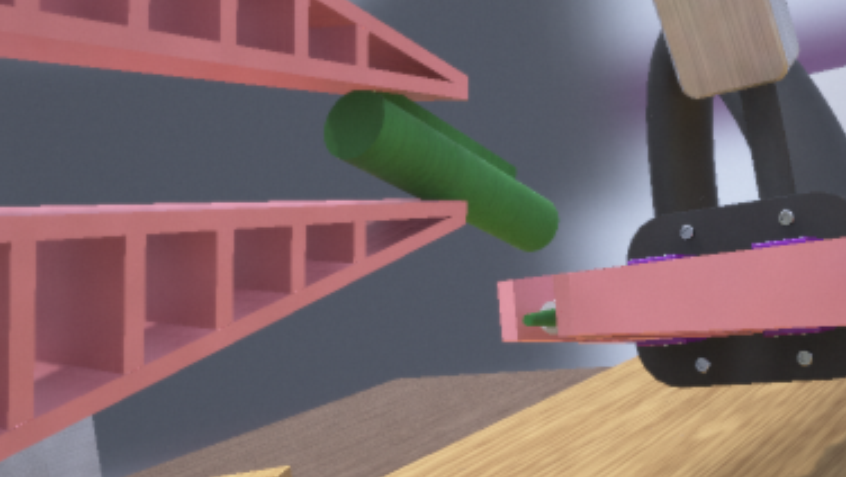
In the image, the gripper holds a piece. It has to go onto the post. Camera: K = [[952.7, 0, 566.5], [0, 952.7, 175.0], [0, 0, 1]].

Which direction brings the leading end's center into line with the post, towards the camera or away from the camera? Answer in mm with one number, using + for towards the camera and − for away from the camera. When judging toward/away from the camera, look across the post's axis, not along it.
-2.5
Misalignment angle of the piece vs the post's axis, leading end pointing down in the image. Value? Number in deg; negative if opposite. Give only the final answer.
+13
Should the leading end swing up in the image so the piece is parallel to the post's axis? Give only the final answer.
Yes
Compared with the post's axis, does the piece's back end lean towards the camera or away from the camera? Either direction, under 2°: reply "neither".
neither
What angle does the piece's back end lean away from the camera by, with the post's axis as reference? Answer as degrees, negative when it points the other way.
-1
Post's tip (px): [527, 320]
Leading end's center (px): [534, 224]
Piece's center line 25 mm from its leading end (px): [468, 187]
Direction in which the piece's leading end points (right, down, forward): [0.45, 0.31, 0.84]
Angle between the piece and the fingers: 18°
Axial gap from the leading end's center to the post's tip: 1.4 mm
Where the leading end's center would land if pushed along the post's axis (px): [537, 224]
